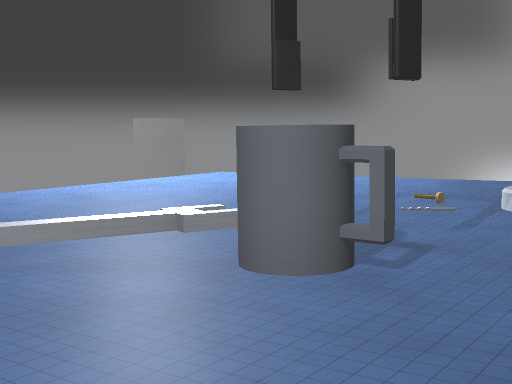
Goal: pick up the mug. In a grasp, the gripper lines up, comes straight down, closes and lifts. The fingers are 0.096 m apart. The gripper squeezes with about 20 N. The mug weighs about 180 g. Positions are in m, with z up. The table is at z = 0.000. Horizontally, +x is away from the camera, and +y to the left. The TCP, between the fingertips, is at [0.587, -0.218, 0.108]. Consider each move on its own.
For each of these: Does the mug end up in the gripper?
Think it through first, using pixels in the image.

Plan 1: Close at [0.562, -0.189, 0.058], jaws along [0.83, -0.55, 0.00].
Open fingertips: [252, 171] and [333, 162]
Their height above the table: 0.058 m
Way in: clear.
The fingers overlap it by 0.025 m from their tips.
Width at the pads: 0.069 m
Once gripped, the pads press on it head-on.
Weight: about 180 g
Center of mass: [304, 204], 0.005 m horizontally from the middle of where it's gripped
The pads can hold that.
Answer: Yes.

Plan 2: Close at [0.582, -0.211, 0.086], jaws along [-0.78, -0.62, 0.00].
Open fingertips: [280, 122] and [390, 118]
Their height above the table: 0.086 m
Way in: clear.
Between the pads: nothing. They close 0.003 m short of it.
Answer: No.

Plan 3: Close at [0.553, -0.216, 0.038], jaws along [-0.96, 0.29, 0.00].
Open fingertips: [329, 212] and [356, 194]
Their height above the table: 0.038 m
Way in: clear.
The fingers overlap it by 0.045 m from their tips.
Width at the pads: 0.057 m
Once gripped, the pads press on it head-on.
Weight: about 180 g
Center of mass: [304, 204], 0.023 m horizontally from the middle of where it's gripped
The pads can hold that.
Answer: Yes.

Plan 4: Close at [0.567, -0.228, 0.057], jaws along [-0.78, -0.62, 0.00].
Open fingertips: [306, 164] and [426, 170]
Their height above the table: 0.057 m
Way in: clear.
The fingers overlap it by 0.026 m from their tips.
They only catch its edge, so the first finger pushes it aside.
Answer: No.

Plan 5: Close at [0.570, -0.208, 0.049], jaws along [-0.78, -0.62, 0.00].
Open fingertips: [276, 177] and [389, 185]
Their height above the table: 0.049 m
Way in: a finger hits the mug at [384, 147].
Answer: No.

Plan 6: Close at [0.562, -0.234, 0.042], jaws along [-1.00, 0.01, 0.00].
Open fingertips: [388, 201] and [360, 185]
Their height above the table: 0.042 m
Way in: clear.
The fingers overlap it by 0.029 m from their tips.
Width at the pads: 0.017 m
Once gripped, the pads press on it head-on.
Weight: about 180 g
Center of mass: [304, 204], 0.050 m horizontally from the middle of where it's gripped
The pads can hold that.
Answer: Yes.
